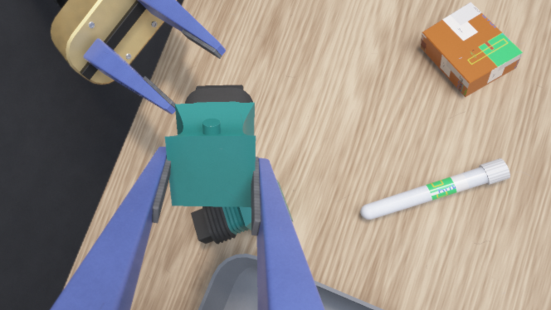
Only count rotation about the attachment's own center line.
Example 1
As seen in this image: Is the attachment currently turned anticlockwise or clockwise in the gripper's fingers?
anticlockwise
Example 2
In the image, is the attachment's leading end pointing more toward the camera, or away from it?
away
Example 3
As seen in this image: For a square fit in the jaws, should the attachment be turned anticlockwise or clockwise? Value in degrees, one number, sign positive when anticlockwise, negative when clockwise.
-8
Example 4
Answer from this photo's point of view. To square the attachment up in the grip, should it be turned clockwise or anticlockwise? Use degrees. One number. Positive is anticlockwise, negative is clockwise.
-8
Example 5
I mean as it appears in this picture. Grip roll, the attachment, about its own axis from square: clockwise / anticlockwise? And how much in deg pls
anticlockwise, 8 degrees
